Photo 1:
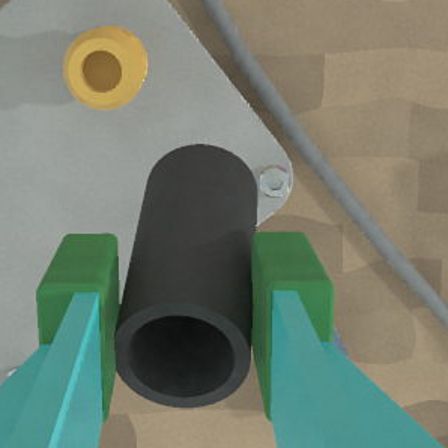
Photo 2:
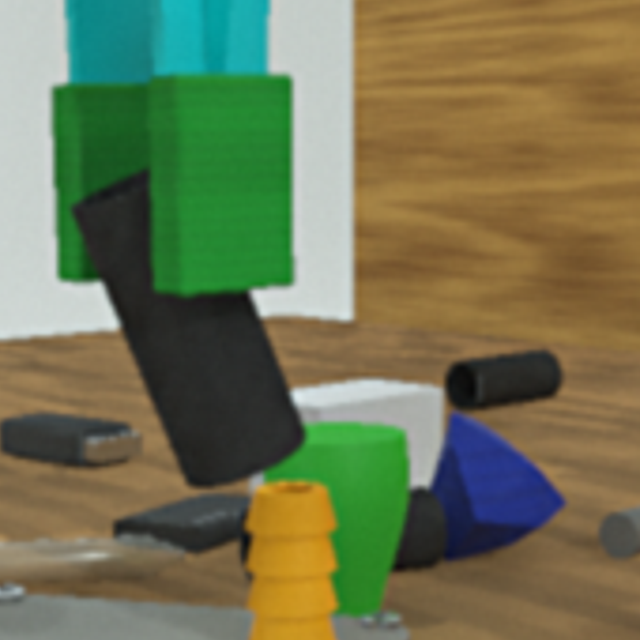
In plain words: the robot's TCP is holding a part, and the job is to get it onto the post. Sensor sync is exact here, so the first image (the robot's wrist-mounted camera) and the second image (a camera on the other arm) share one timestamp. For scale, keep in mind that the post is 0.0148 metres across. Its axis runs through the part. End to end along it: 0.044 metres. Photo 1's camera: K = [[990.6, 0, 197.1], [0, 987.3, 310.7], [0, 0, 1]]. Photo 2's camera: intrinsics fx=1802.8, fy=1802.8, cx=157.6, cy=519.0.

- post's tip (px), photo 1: (101, 71)
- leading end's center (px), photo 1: (201, 192)
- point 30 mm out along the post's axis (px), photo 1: (85, 84)
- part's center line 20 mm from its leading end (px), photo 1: (193, 259)
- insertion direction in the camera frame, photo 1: [-0.01, -0.29, 0.96]
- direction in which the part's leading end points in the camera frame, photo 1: [0.07, -0.62, 0.78]
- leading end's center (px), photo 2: (246, 459)
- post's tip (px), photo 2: (290, 488)
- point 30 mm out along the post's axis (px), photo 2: (288, 303)
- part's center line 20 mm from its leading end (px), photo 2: (196, 336)
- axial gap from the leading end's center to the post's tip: 0.9 cm
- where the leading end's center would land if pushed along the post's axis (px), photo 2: (247, 522)
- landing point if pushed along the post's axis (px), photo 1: (200, 183)
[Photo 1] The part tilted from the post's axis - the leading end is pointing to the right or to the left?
right
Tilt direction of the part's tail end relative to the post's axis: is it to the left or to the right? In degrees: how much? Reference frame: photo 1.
5 deg left
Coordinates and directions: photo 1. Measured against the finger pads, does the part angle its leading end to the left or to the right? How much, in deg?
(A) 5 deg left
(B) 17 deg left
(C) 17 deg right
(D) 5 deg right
D
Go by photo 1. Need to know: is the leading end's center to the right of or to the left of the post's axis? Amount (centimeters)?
1.8 cm right
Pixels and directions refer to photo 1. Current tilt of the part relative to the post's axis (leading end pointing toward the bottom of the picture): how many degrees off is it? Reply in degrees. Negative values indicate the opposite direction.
-21
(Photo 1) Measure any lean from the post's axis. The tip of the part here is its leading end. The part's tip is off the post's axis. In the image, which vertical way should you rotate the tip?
Down
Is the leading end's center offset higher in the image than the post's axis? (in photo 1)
no
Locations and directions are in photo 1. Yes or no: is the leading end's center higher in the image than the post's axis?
no
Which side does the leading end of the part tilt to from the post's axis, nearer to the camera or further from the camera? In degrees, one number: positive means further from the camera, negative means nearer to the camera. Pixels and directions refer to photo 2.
+8
